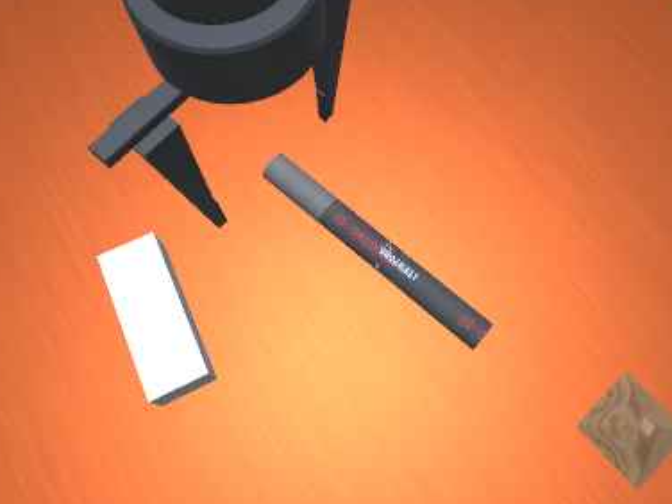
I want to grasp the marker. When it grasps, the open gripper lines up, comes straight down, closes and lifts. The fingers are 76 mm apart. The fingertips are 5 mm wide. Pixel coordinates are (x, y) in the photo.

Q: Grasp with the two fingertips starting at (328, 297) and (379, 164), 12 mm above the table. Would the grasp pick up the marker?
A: No.
